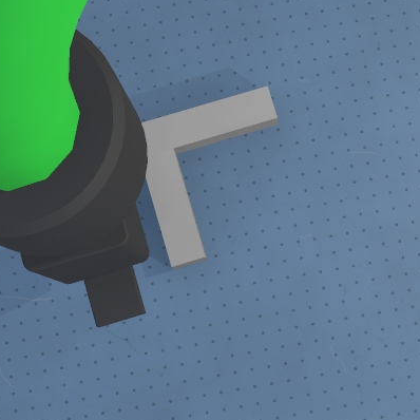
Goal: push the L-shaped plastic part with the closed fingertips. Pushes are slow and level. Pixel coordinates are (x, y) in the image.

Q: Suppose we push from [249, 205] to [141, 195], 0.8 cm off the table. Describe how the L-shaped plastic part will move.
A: It slides, and turns clockwise by about 30° (seen from above).
